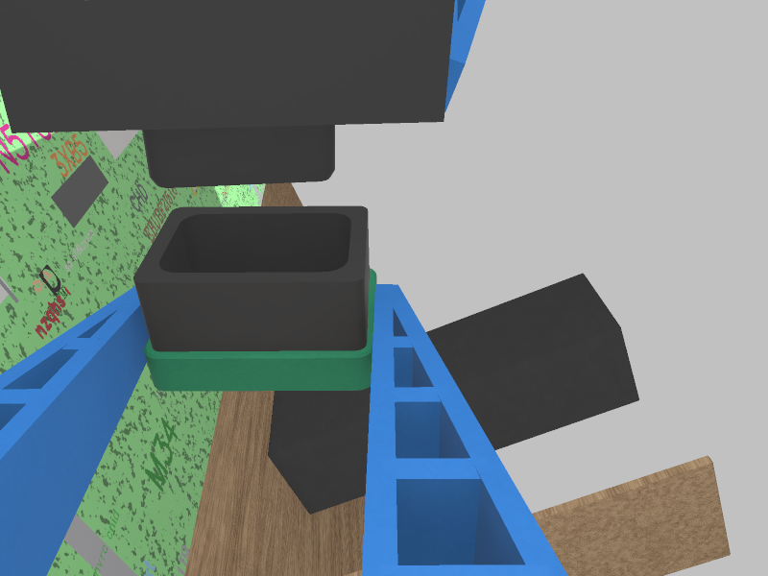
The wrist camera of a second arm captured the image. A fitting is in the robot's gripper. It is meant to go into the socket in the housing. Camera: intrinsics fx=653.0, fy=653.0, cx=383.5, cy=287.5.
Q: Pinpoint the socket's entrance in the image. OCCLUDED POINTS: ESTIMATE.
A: (259, 240)
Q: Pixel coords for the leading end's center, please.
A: (244, 165)
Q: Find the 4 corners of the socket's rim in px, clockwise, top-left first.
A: (184, 214), (352, 212), (347, 271), (153, 272)
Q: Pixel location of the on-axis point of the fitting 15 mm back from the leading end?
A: (237, 79)
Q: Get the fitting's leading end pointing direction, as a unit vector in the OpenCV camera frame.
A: [-0.04, 0.85, 0.53]
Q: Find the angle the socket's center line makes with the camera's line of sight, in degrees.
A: 60
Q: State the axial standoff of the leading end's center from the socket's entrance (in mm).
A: 13.9
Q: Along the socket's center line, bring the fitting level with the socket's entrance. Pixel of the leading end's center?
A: (253, 233)
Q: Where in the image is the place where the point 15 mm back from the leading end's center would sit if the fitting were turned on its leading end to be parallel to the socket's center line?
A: (232, 80)
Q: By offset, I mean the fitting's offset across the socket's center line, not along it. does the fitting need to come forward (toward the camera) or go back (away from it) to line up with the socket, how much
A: forward, 2.9 mm
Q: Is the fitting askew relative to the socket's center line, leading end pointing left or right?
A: Left
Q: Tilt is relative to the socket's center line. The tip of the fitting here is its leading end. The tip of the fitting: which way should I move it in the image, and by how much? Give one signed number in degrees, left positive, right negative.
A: -3°
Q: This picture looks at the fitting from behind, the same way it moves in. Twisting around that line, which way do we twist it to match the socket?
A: Clockwise.
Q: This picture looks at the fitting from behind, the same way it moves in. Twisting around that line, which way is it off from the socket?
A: Counterclockwise.
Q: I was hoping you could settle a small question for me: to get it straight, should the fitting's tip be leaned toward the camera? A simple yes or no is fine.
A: No
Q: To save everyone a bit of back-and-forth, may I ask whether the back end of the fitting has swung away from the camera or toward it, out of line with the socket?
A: Away
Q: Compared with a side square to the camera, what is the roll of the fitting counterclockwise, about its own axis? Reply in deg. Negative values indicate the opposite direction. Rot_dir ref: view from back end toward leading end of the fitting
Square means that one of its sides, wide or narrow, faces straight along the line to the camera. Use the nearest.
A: 0
